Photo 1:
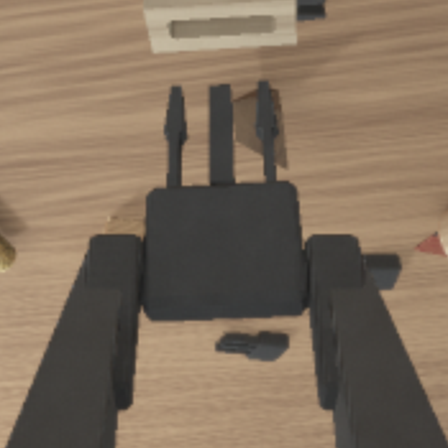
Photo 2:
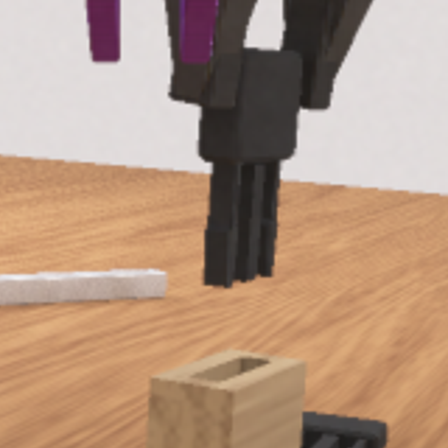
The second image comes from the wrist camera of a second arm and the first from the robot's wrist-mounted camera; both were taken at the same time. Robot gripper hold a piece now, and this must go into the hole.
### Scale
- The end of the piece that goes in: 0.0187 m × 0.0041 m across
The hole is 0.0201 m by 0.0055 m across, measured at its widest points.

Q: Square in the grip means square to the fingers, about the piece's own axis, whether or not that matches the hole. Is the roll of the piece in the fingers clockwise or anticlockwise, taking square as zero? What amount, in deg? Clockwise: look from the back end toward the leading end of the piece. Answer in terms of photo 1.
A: 5° anticlockwise
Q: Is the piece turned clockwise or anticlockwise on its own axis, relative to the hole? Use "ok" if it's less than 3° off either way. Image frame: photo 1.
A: ok
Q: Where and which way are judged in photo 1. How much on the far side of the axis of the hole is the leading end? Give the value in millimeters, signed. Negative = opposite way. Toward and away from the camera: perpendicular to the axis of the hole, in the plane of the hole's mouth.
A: 0
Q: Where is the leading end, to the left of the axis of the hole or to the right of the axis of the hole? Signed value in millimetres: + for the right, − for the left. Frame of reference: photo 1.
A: -1
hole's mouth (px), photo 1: (221, 27)
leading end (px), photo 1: (220, 89)
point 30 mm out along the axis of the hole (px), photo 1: (225, 183)
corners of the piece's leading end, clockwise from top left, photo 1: (170, 85), (268, 79), (269, 93), (173, 99)
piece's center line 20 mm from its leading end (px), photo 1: (222, 206)
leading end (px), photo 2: (238, 280)
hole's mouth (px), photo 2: (231, 368)
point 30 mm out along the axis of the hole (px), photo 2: (246, 169)
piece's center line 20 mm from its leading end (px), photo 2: (248, 145)
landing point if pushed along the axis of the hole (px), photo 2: (232, 368)
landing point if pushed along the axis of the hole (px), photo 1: (219, 27)
